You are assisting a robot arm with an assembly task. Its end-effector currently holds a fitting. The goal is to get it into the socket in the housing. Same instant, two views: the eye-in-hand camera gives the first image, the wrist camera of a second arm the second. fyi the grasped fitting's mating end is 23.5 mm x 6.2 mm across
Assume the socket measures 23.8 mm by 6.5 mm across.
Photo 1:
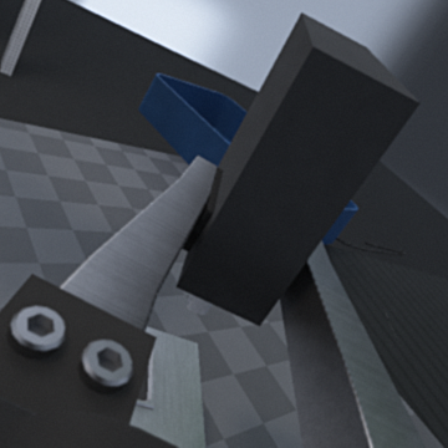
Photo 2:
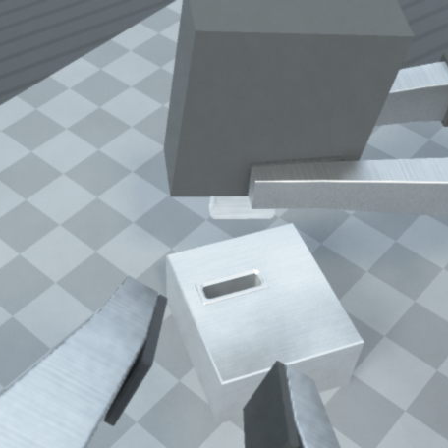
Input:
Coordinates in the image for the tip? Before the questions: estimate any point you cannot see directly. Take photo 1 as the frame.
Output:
(201, 286)
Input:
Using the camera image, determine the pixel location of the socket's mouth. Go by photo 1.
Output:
(141, 365)
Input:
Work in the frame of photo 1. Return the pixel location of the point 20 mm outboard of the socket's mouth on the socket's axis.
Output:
(168, 324)
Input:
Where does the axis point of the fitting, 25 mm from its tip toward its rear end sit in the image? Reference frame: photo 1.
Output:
(237, 226)
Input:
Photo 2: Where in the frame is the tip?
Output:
(241, 212)
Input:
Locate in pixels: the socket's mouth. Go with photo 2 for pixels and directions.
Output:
(232, 284)
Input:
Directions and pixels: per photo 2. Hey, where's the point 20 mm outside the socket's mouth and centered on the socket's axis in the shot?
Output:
(235, 251)
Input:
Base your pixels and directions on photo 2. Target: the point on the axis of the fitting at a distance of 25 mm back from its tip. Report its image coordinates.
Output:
(255, 162)
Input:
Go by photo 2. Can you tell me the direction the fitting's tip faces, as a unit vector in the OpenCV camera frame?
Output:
[-0.11, 0.57, 0.81]
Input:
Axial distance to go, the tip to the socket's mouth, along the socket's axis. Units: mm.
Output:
39.2 mm
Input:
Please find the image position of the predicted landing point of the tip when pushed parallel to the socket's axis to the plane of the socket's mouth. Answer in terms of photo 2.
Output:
(234, 280)
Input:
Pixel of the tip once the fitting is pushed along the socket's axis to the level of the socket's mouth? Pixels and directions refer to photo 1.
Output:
(145, 370)
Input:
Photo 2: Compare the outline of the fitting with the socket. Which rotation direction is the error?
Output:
Clockwise
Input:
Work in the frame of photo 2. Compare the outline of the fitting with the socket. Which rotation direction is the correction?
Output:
Counterclockwise
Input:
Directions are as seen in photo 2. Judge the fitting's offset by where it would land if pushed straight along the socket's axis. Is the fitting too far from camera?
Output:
Yes
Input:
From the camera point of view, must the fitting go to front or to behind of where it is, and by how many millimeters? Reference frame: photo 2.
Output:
To front, 2.2 mm
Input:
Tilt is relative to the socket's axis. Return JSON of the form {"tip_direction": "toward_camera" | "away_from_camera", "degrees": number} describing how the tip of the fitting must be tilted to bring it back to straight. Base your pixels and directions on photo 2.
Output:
{"tip_direction": "toward_camera", "degrees": 2}
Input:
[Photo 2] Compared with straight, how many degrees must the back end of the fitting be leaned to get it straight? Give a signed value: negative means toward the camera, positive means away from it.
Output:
+2°
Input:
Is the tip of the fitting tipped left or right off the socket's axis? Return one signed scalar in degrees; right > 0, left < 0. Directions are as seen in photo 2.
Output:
-6
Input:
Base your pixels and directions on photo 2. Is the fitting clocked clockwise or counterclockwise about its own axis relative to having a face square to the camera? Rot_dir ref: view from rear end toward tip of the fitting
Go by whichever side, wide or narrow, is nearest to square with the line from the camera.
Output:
counterclockwise
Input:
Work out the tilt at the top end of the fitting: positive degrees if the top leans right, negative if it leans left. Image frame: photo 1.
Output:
-2°
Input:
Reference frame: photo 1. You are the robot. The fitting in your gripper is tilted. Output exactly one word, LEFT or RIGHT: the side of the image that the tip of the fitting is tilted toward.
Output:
RIGHT
